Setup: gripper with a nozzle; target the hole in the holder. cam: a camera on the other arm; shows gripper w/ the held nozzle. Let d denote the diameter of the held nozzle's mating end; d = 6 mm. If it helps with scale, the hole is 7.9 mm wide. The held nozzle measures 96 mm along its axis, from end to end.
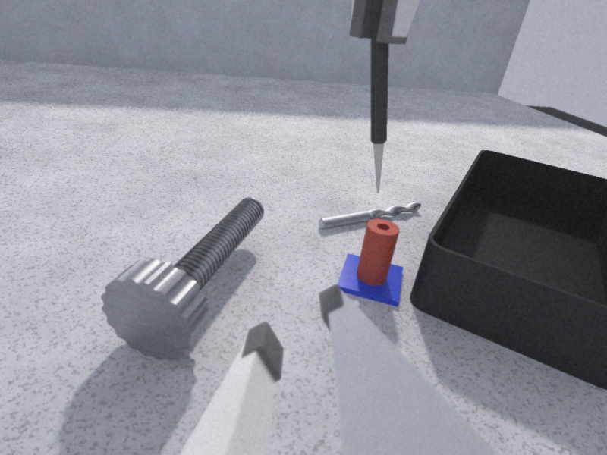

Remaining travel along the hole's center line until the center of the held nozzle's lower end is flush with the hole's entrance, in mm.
26.4 mm

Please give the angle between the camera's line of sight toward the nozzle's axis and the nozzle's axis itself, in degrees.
67 deg

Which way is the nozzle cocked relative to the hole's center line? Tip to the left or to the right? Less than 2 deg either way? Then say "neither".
Right

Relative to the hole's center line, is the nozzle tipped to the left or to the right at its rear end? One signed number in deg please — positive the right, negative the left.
-11

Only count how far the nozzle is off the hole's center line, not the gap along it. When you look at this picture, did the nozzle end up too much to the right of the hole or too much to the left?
left

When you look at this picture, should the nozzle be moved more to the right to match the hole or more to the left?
right

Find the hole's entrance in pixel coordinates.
(383, 226)

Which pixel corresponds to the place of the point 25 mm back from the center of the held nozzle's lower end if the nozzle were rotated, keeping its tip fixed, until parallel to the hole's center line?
(387, 150)

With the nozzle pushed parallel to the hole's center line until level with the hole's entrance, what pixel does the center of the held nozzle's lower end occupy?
(369, 232)

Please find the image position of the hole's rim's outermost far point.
(383, 223)

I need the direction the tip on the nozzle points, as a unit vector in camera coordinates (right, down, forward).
[0.08, 0.88, 0.46]

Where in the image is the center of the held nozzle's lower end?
(377, 192)

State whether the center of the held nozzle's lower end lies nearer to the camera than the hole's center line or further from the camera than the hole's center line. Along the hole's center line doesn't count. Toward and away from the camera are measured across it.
Nearer

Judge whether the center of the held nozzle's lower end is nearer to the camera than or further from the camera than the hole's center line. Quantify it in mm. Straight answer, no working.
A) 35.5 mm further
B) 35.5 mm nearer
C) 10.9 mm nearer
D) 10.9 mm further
C

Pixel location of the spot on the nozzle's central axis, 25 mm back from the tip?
(378, 150)
